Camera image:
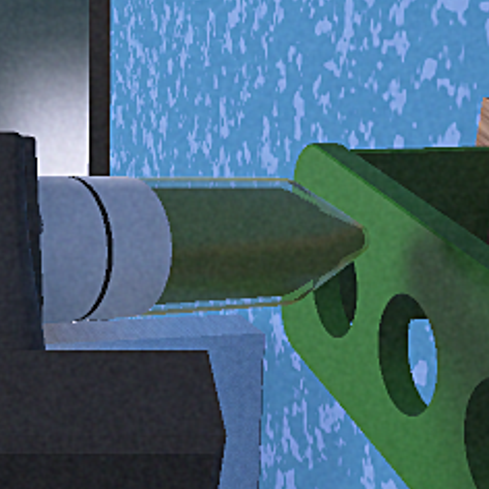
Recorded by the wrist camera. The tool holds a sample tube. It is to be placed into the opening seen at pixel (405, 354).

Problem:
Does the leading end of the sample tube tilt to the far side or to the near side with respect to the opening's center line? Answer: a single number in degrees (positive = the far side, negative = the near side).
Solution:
24
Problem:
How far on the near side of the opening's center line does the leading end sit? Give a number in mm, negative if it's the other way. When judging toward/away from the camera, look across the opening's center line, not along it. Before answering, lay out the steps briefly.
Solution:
Leading end at [358, 238], opening at [405, 354]
Gap along the axis ≈ 9.8 mm
Pushed straight in, it lands at [413, 236]
Its miss has a component of 16.5 px to the near side
Scale that way ≈ 2.82 px/mm
Offset = 16.5 / 2.82 = 5.9 mm
Answer: 5.9
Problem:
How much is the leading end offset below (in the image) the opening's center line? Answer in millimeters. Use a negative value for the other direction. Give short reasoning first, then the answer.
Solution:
Leading end at [358, 238], opening at [405, 354]
Gap along the axis ≈ 9.8 mm
Pushed straight in, it lands at [413, 236]
Its miss has a component of 117.4 px toward the top of the picture
Scale that way ≈ 5.9 px/mm
Offset = 117.4 / 5.9 = 19.9 mm
Answer: -19.9
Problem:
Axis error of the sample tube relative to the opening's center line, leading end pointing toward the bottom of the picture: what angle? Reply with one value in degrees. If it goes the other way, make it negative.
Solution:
-1
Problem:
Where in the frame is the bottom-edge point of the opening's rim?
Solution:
[410, 416]
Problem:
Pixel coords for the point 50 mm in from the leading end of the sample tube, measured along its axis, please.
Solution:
[118, 247]
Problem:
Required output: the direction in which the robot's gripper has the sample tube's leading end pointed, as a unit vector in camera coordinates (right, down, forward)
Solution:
[0.85, -0.02, 0.52]
